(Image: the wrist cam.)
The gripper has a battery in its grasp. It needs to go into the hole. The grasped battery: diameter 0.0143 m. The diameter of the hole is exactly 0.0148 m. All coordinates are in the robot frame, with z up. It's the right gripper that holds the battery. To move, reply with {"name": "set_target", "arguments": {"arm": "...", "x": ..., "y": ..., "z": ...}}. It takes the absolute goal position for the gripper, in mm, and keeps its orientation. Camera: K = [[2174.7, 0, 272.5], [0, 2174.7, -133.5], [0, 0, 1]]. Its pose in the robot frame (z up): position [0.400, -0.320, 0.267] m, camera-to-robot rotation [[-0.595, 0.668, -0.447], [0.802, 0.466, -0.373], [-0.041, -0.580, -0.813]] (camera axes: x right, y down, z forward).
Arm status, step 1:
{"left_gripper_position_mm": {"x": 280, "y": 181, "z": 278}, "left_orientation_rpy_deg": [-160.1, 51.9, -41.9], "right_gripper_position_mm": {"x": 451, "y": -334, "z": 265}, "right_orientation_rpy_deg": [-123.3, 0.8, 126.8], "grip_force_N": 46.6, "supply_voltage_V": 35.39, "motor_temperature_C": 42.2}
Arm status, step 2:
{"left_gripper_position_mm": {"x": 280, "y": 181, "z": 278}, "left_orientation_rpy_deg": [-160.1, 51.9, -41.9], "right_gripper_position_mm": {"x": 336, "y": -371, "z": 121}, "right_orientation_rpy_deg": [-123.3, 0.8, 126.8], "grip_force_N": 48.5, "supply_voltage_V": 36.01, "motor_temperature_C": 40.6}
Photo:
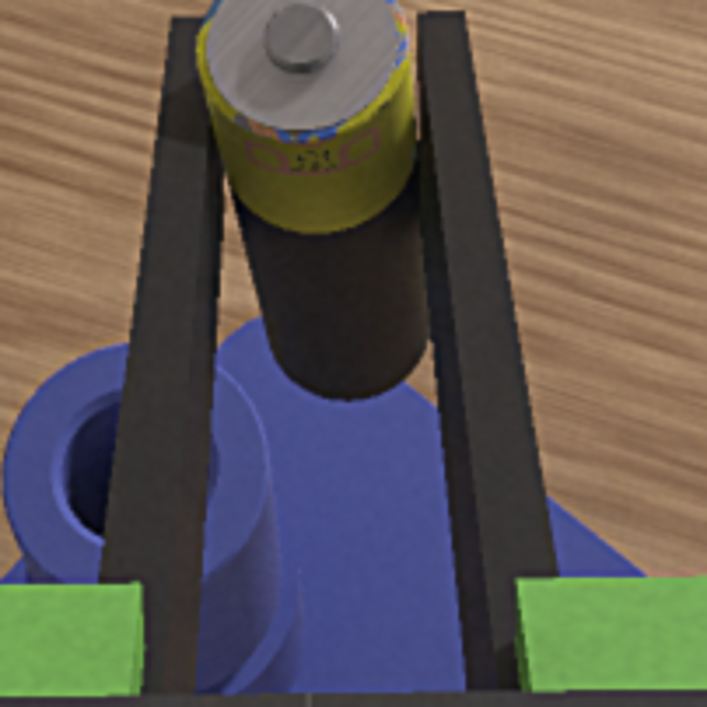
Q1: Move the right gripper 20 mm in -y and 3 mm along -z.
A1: {"name": "set_target", "arguments": {"arm": "right", "x": 336, "y": -391, "z": 118}}

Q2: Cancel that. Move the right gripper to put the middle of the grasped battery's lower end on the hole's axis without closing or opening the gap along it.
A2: {"name": "set_target", "arguments": {"arm": "right", "x": 349, "y": -388, "z": 121}}

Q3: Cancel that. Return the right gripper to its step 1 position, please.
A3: {"name": "set_target", "arguments": {"arm": "right", "x": 451, "y": -334, "z": 265}}
